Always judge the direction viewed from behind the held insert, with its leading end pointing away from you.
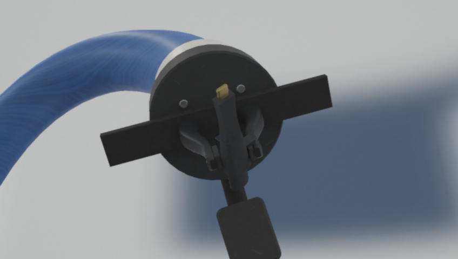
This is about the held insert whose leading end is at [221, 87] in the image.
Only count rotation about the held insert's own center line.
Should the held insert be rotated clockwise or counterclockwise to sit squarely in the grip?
counterclockwise
